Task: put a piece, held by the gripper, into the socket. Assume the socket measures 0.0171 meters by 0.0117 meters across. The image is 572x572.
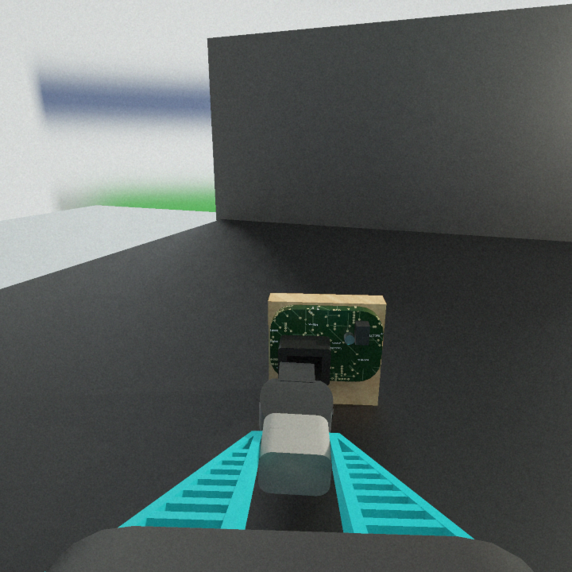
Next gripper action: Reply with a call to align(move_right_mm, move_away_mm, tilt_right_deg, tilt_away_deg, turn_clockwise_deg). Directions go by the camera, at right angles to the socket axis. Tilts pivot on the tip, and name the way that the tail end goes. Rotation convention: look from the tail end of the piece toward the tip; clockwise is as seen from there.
align(3.7, -3.0, -2, -2, -2)
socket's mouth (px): (304, 366)
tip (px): (296, 372)
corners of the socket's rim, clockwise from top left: (286, 355), (322, 356), (321, 378), (286, 376)
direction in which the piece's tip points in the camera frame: [0.03, -0.35, 0.94]
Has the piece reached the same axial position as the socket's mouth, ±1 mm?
yes
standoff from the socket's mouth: 0.5 mm
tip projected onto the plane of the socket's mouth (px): (296, 371)
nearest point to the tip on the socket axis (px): (304, 367)
